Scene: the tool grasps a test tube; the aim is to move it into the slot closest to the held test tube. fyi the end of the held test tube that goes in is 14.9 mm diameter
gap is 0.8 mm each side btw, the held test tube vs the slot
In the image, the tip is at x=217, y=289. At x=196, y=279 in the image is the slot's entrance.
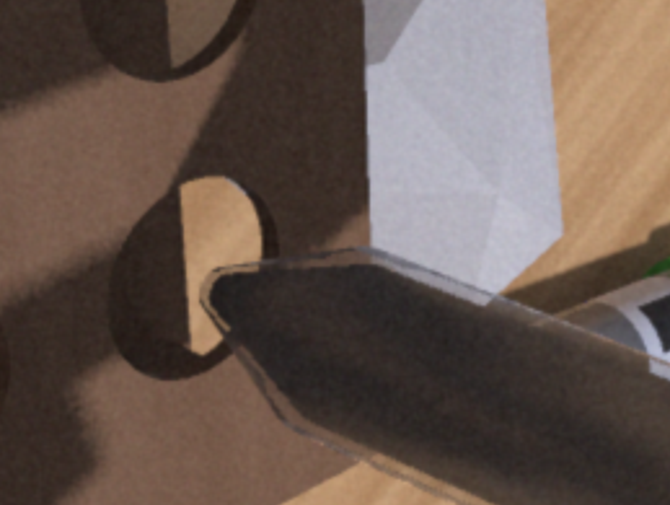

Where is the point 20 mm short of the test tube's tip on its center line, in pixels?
x=406, y=368

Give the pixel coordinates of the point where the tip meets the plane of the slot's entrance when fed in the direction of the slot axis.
x=201, y=282

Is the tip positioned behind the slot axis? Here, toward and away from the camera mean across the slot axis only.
yes

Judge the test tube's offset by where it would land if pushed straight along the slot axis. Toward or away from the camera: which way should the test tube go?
Toward the camera

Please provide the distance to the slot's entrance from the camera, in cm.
17.3 cm

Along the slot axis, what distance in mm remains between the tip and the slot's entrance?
1.8 mm

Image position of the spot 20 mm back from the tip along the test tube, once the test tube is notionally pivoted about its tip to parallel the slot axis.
x=405, y=370
